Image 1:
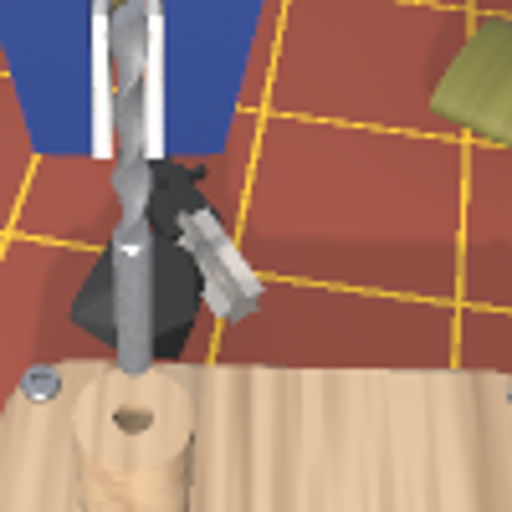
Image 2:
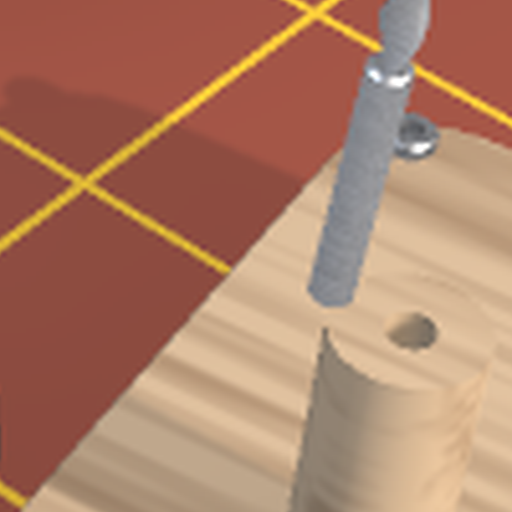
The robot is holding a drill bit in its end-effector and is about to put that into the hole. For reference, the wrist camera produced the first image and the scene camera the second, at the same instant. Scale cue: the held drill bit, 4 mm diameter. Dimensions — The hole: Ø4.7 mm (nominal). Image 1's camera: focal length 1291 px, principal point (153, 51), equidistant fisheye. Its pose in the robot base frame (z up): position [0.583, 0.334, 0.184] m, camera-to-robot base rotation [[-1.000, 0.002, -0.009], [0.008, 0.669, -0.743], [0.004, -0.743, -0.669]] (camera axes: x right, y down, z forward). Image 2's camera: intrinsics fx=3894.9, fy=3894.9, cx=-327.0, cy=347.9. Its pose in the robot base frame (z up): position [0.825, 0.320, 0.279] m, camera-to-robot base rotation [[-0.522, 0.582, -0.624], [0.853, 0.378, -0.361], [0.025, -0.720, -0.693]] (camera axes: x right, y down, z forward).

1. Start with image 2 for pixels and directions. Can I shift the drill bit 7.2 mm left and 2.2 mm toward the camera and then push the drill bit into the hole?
No. That move goes the wrong way. Swing the drill bit's top 2.8° left, pivoting on its lower end. Move the drill bit 7.2 mm right and 2.2 mm toward the camera. Then slide it straight in.
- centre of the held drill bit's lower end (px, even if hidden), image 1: (134, 363)
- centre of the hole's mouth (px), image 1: (133, 417)
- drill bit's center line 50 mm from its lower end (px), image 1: (128, 79)
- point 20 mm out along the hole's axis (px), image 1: (132, 318)
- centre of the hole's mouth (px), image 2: (410, 330)
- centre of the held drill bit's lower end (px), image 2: (330, 294)
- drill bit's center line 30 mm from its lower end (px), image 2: (400, 30)
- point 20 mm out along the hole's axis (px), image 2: (449, 152)
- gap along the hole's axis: 0.2 mm
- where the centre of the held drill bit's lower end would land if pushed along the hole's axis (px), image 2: (329, 296)
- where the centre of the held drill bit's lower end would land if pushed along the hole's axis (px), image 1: (134, 364)
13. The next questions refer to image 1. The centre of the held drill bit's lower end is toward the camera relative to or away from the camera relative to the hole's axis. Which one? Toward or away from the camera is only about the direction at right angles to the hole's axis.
away
